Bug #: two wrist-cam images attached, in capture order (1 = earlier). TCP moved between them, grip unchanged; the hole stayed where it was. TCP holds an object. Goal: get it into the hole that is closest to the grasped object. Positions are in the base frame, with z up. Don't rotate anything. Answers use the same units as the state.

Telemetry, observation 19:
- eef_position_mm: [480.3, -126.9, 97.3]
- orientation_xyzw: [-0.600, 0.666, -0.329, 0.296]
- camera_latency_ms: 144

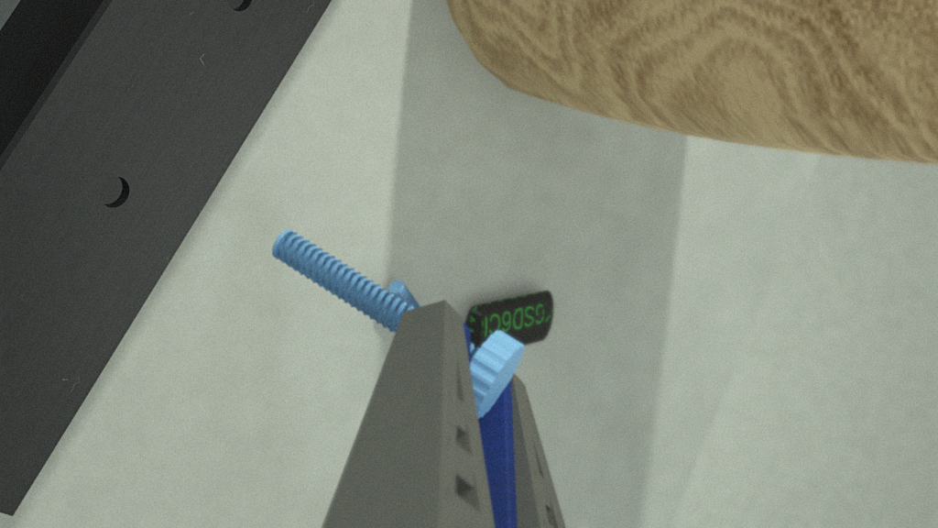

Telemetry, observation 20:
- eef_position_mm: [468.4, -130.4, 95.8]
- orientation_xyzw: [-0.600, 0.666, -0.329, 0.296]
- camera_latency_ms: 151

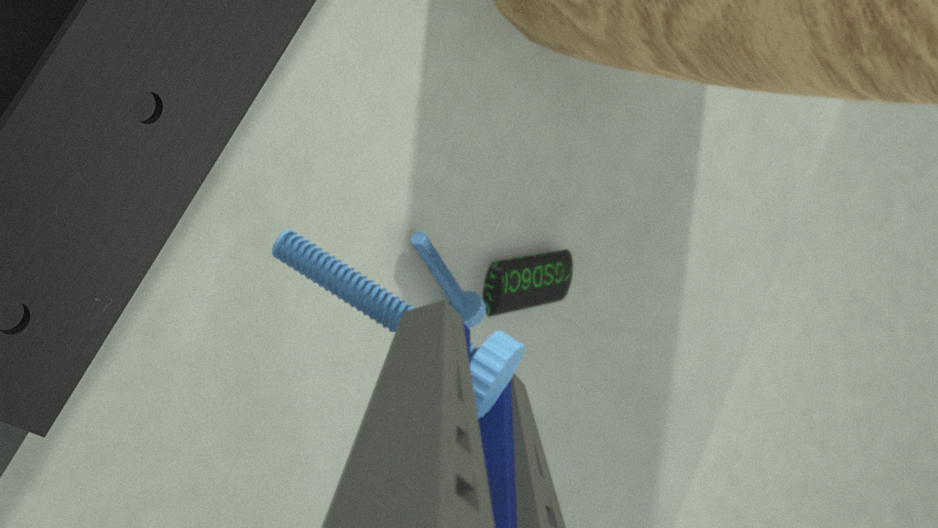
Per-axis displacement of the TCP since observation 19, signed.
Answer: [-11.9, -3.5, -1.5]
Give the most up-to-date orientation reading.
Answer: [-0.600, 0.666, -0.329, 0.296]
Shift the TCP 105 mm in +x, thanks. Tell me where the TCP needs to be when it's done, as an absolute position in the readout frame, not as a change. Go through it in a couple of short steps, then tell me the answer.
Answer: Now at [468.4, -130.4, 95.8]
Move by [105.0, 0.0, 0.0]
x: 468.4 + 105.0 = 573.4
y: -130.4 + 0.0 = -130.4
z: 95.8 + 0.0 = 95.8
Final answer: [573.4, -130.4, 95.8]
